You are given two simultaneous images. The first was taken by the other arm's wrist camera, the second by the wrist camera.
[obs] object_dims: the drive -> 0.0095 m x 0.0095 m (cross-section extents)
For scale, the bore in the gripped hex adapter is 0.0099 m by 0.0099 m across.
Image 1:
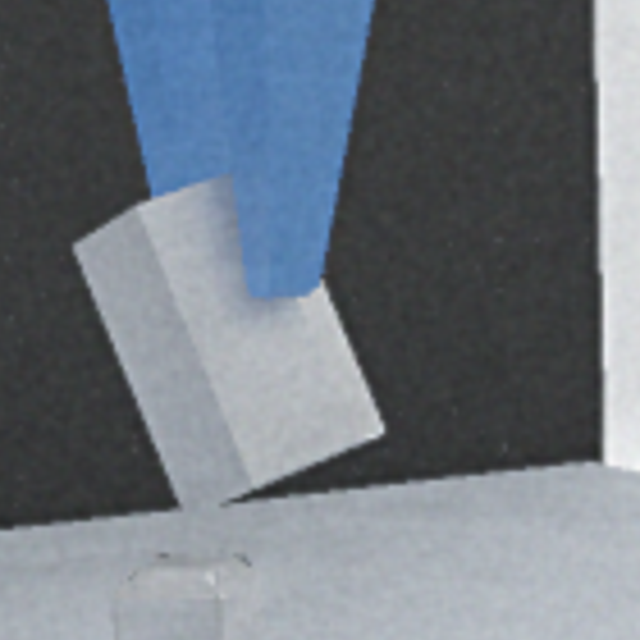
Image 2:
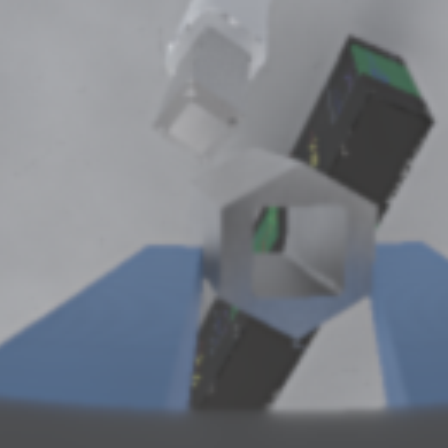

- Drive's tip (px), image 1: [187, 561]
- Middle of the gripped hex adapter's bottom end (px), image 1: [288, 474]
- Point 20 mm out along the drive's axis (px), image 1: [179, 314]
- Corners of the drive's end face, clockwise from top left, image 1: [123, 570], [161, 551], [249, 552], [216, 572]
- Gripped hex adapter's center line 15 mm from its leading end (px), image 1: [221, 316]
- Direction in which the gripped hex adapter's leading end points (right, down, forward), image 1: [0.39, 0.92, -0.05]
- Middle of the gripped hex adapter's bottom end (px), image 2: [250, 217]
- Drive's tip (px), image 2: [196, 127]
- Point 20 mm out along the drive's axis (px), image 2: [180, 188]
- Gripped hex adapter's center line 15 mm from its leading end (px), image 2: [276, 236]
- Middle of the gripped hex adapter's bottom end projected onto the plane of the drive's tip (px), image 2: [251, 201]
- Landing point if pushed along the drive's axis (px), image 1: [290, 534]
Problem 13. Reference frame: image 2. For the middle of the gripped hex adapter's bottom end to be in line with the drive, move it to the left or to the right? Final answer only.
Left
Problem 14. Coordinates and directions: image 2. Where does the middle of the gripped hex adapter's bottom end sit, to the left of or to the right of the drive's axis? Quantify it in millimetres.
9.0 mm right
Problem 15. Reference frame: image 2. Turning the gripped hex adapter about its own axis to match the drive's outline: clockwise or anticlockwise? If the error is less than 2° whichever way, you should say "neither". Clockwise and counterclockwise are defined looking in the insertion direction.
Clockwise
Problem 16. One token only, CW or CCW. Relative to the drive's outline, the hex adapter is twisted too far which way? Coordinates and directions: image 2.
CCW
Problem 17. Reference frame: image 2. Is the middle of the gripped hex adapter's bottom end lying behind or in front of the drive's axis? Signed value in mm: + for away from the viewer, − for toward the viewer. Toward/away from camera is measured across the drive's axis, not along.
+9.6
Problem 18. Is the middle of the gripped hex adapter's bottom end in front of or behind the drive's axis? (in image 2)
Behind
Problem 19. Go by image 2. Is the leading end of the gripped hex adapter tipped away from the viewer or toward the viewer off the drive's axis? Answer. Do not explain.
Away
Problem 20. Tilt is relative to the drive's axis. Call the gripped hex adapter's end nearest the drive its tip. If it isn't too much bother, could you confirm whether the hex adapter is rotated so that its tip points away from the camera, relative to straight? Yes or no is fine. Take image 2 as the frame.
Yes
